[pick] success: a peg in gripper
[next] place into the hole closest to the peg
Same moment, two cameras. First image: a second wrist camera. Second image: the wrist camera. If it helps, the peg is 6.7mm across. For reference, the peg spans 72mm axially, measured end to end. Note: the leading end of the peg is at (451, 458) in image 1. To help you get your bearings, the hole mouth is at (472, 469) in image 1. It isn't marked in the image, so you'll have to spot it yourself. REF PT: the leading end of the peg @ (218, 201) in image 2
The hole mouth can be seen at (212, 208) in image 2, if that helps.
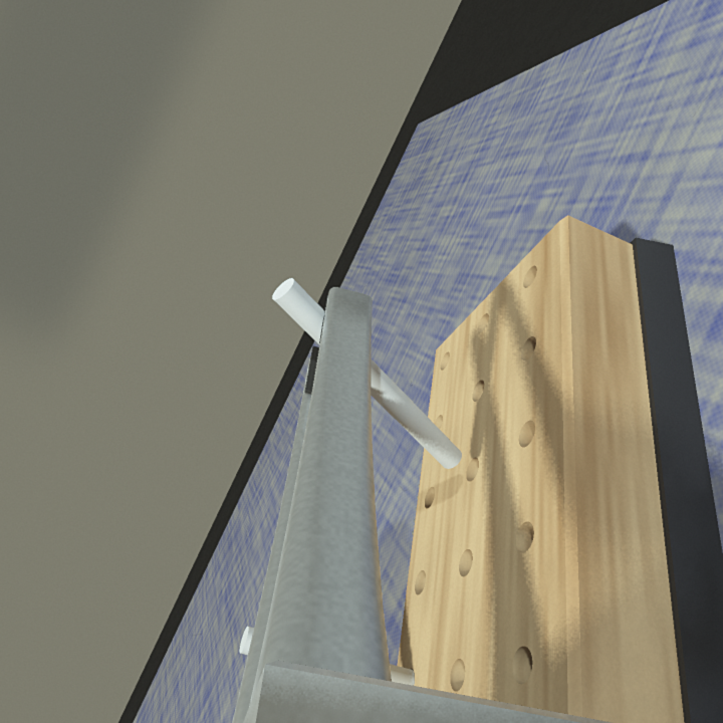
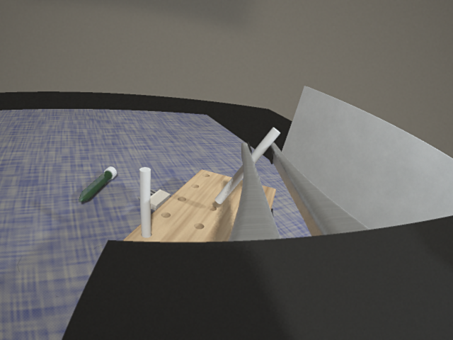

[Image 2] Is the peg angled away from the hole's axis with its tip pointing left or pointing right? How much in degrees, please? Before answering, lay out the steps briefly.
Tip at (218, 201)
50 mm back along its center line: (257, 153)
If it were straight, that would be at (226, 141)
The difference has a component of 32.7 px right
At about 1.38 px/mm, that's 32.7 / 1.38 = 23.7 mm
Its rear end leans asin(23.7 / 50) = 28° that way, so its tip points left
=> 28° left
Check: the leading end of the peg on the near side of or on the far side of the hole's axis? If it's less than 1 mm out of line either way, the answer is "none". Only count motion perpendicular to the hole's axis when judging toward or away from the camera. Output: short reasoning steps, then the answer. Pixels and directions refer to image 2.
Image 2: tip at (218, 201), hole at (212, 208)
Image 1: tip at (451, 458), hole at (472, 469)
Let g be the gap along the axis, d the offset away from image 2's camera, and s the offset to the right in image 2
s ≈ 3.9 mm
In image 2 it looks 6.4 mm out along the axis: 0.84 g + 0.54 d - 0.01 s = 6.4
In image 1 it looks -1.0 mm across the axis (down is positive): -0.71 d - 0.7 s = -1.0
Solving: g = 9.2 mm, d = -2.4 mm
=> Near side
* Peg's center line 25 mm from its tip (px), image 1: (400, 407)
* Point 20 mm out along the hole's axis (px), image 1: (411, 448)
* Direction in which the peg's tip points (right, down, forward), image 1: [0.62, 0.63, 0.47]
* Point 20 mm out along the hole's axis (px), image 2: (215, 187)
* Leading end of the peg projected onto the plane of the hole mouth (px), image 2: (216, 210)
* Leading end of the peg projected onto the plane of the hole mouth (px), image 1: (480, 468)
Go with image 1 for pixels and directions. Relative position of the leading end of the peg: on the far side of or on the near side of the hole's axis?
Near side
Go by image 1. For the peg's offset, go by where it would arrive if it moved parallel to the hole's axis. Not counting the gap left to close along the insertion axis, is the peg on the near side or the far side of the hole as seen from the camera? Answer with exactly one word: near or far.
near
